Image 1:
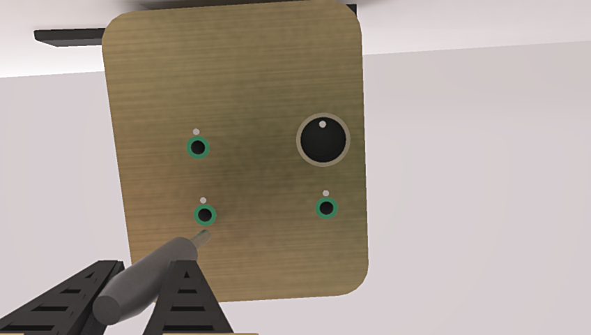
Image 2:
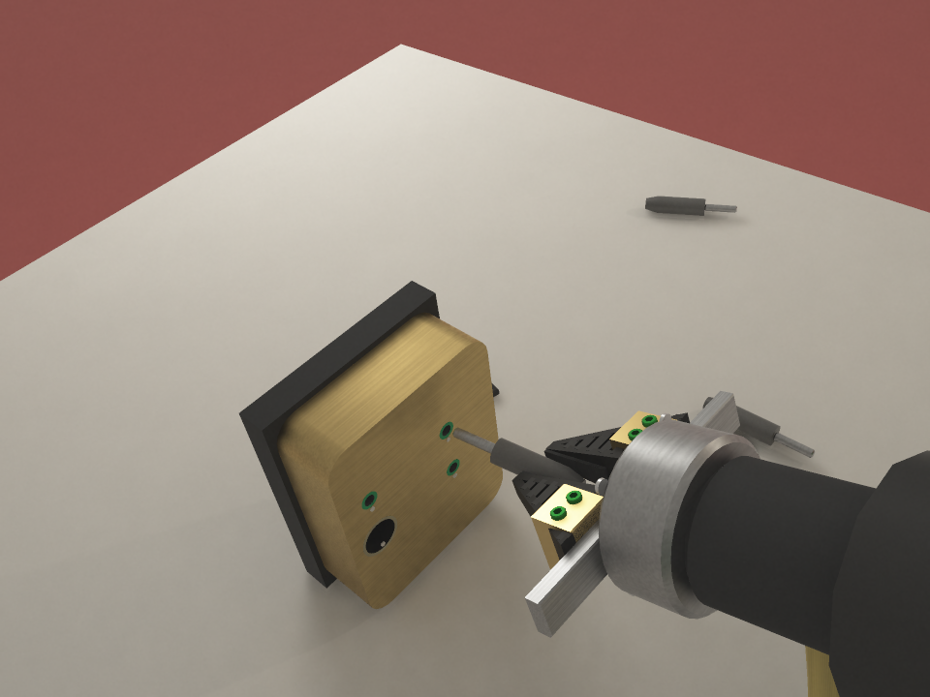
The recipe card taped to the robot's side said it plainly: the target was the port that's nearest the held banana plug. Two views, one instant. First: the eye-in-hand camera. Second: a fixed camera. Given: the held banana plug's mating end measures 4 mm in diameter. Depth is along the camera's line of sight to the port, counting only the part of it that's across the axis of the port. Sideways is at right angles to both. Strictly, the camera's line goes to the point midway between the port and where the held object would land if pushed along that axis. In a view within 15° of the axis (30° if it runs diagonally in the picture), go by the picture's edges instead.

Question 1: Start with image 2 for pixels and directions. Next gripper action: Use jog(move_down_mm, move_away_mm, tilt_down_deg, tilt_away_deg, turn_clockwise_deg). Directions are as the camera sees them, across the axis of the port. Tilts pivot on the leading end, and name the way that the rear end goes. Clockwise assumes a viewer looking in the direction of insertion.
jog(1.3, 4.8, 8, -8, 0)
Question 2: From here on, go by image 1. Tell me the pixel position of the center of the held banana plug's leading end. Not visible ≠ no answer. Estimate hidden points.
x=205, y=235
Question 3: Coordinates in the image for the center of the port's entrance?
x=204, y=215
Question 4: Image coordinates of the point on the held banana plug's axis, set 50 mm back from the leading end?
x=113, y=305
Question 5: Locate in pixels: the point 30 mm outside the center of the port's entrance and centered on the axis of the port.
x=181, y=248
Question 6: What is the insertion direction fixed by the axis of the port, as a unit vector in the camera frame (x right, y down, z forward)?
[0.00, -0.19, 0.98]
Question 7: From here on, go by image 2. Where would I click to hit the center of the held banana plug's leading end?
x=454, y=431
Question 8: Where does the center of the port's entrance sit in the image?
x=446, y=430
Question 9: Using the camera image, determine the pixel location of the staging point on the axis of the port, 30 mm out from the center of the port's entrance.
x=506, y=469
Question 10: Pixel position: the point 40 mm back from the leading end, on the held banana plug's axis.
x=551, y=474
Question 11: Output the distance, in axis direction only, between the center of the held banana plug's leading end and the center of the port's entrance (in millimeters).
6 mm
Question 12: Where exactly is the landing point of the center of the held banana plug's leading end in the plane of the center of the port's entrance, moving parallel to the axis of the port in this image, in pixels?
x=442, y=424
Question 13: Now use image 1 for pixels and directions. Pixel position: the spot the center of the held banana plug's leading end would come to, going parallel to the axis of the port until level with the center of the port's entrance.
x=209, y=228
